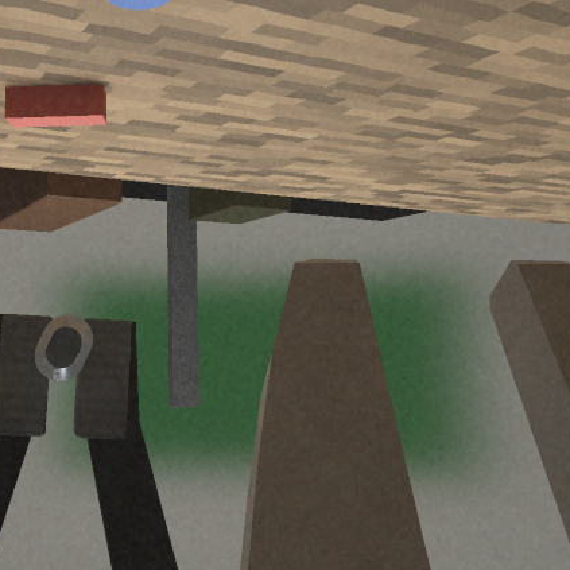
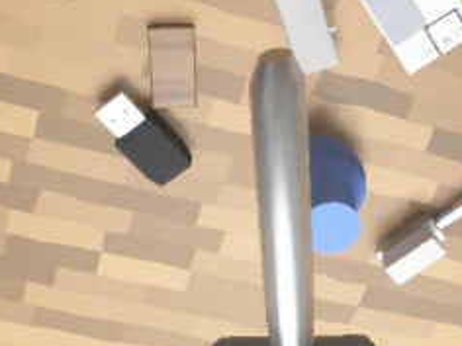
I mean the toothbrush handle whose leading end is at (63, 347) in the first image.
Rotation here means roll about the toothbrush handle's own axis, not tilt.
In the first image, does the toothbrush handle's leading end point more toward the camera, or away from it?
Toward
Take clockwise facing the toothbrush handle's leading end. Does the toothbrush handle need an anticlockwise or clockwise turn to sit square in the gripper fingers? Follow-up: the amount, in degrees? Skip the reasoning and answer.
22° anticlockwise
